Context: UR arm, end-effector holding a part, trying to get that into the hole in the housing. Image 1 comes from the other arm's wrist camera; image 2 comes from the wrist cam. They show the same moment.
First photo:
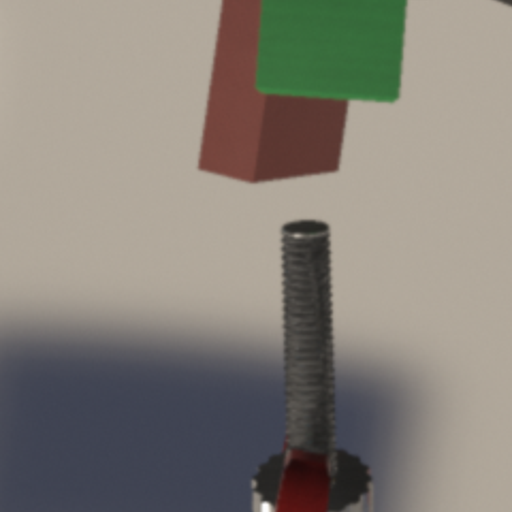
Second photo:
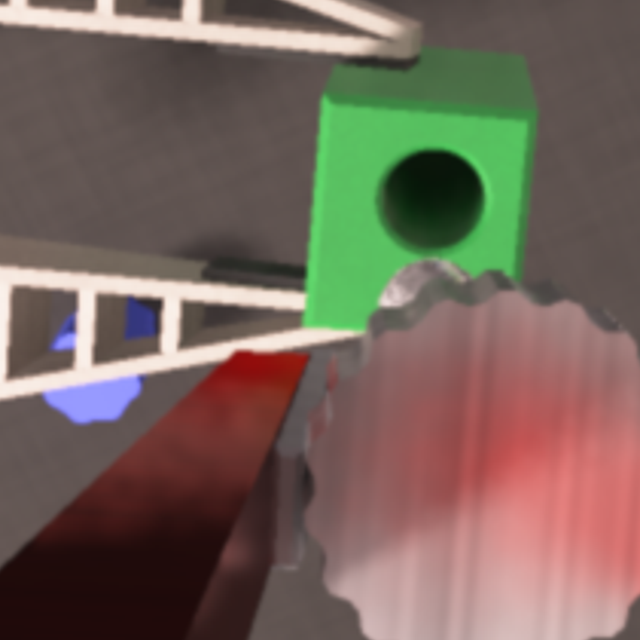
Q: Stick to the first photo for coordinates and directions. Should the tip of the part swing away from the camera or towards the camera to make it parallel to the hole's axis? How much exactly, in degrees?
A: Away, 4 deg

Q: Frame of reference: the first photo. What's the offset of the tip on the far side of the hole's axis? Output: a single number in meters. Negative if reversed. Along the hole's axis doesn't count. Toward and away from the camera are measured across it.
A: 0.0004

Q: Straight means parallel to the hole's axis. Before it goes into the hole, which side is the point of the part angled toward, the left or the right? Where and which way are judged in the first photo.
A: It's angled toward the left.

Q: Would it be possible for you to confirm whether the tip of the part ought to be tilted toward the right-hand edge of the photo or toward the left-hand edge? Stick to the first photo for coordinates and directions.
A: It ought to be tilted toward the right-hand edge.
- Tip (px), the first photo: [305, 226]
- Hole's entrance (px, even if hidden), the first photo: [339, 95]
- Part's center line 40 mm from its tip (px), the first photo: [310, 423]
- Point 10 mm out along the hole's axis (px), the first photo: [335, 147]
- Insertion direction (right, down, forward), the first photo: [0.08, -1.00, -0.02]
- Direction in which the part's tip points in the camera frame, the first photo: [-0.03, -1.00, -0.09]
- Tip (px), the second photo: [430, 309]
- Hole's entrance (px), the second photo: [433, 200]
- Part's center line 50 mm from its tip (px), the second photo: [484, 445]
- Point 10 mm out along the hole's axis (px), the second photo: [432, 222]
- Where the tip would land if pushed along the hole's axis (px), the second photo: [433, 242]
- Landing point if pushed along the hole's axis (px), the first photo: [315, 93]
